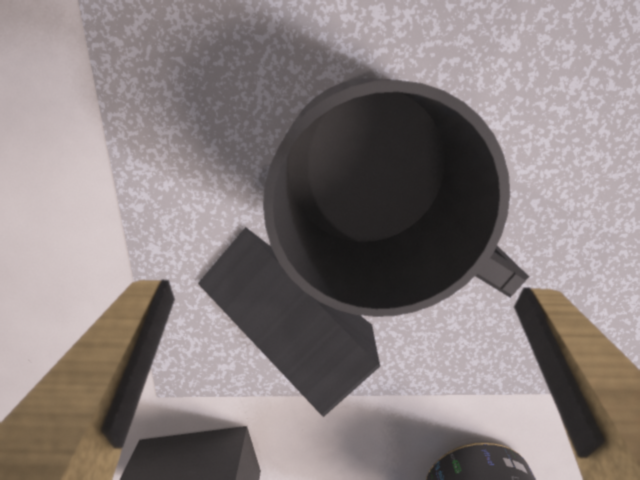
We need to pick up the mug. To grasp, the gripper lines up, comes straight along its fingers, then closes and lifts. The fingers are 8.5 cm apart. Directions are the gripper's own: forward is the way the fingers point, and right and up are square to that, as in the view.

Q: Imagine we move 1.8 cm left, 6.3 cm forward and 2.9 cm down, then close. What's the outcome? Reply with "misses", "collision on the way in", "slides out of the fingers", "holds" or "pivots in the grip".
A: holds

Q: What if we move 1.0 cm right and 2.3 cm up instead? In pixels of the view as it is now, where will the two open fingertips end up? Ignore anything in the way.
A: (197, 214) and (602, 223)

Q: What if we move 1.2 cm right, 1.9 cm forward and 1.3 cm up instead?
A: (228, 202) and (555, 209)

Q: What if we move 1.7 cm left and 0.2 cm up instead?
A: (100, 281) and (449, 288)

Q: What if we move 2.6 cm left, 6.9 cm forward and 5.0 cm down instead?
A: (181, 245) and (370, 249)

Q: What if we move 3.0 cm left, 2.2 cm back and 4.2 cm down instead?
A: (75, 447) and (384, 454)

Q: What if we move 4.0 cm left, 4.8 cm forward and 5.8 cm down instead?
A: (140, 294) and (340, 298)

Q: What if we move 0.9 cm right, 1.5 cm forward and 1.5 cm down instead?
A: (227, 287) and (513, 293)
